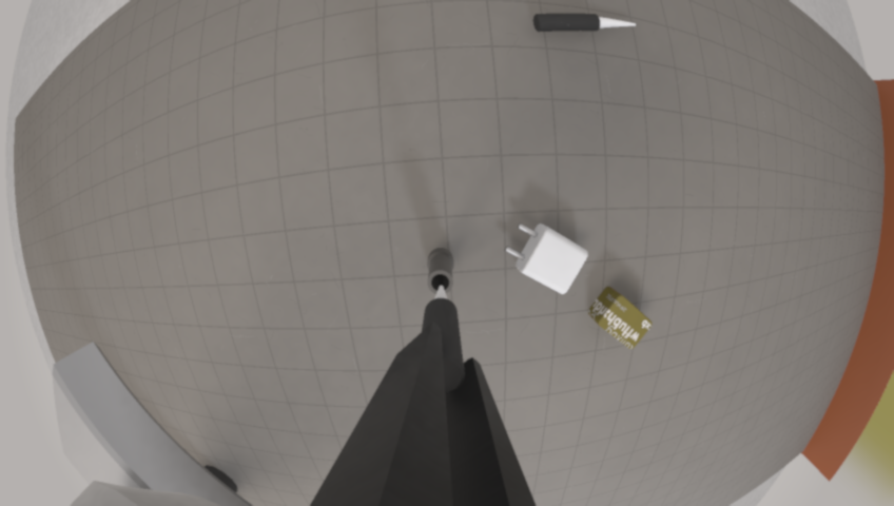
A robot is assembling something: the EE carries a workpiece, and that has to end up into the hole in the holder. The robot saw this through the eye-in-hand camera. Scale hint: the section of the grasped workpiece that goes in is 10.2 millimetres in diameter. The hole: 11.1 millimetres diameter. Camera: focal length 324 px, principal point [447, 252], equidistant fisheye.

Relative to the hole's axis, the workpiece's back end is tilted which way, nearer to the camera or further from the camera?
Nearer
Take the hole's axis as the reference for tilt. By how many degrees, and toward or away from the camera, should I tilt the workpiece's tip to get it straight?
3 degrees, toward the camera.
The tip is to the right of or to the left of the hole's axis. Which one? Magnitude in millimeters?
0.6 mm right
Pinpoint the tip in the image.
[441, 287]
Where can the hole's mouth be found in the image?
[440, 282]
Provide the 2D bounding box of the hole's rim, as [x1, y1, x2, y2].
[431, 273, 449, 291]
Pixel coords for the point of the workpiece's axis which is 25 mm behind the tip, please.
[441, 301]
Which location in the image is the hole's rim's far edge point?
[440, 291]
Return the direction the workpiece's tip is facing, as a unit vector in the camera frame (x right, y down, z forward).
[-0.01, -0.19, 0.98]
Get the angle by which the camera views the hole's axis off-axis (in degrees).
19
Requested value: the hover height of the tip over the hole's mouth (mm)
9.8
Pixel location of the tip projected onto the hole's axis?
[440, 288]
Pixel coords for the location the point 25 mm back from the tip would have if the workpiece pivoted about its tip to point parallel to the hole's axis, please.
[441, 303]
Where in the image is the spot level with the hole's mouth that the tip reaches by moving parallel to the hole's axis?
[441, 281]
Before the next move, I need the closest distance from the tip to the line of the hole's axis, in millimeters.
0.9
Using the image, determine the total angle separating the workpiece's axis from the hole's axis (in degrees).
3
